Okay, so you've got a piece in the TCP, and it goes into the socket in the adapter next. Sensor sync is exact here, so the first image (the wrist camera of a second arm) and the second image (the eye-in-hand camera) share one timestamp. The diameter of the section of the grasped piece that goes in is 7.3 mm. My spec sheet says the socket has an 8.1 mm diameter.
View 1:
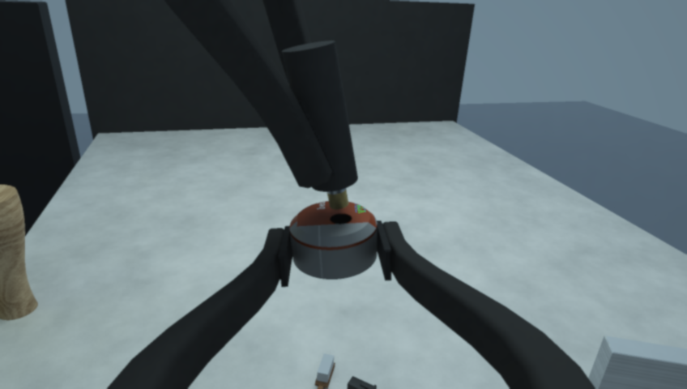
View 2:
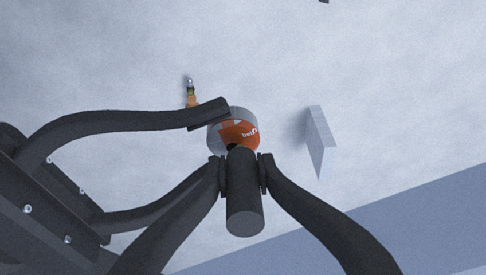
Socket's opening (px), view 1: [340, 218]
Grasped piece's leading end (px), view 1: [339, 205]
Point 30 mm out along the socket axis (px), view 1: [337, 140]
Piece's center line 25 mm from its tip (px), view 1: [326, 141]
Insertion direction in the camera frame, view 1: [0.04, 0.90, 0.44]
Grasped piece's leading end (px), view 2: [240, 148]
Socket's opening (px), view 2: [232, 147]
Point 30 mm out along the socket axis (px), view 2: [234, 186]
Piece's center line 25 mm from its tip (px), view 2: [242, 176]
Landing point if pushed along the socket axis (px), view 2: [240, 145]
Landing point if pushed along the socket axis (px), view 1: [339, 212]
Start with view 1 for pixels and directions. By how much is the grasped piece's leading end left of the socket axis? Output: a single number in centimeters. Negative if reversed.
+0.04
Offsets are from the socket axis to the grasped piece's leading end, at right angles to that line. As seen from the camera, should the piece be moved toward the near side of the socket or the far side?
near
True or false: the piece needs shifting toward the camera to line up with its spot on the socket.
True
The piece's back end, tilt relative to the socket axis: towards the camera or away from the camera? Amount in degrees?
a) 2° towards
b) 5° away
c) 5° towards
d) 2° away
d
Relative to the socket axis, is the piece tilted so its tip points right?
Yes
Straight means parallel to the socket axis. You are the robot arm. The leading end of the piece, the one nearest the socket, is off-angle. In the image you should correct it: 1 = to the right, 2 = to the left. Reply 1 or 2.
2
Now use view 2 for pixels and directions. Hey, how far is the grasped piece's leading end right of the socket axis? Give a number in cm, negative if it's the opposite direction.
+0.46
